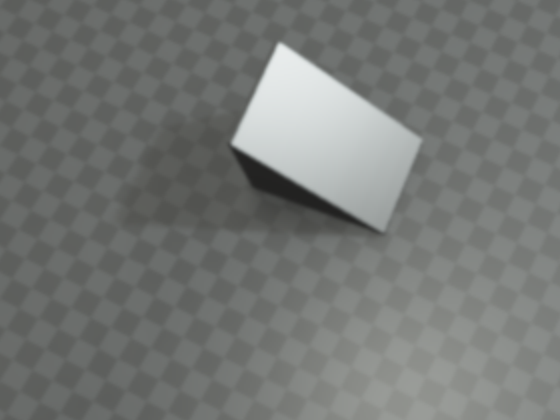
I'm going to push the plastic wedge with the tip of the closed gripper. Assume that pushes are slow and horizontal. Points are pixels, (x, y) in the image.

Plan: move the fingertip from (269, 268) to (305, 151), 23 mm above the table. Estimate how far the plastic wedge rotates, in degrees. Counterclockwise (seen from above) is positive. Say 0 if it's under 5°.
0

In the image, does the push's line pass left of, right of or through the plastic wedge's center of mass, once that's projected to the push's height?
Through it

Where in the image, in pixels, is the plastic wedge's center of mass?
(313, 142)

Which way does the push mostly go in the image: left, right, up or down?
up
